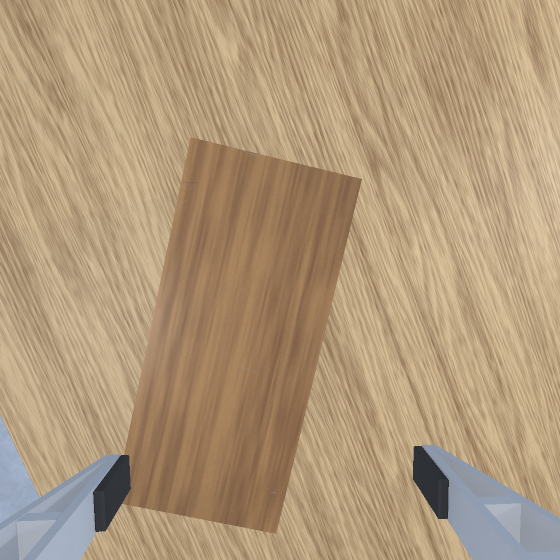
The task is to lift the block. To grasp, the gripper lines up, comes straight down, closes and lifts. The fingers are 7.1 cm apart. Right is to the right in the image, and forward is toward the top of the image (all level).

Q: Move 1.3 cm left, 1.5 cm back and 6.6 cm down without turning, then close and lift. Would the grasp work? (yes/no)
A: no

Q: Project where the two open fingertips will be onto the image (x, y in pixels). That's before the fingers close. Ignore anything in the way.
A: [161, 410] and [321, 406]
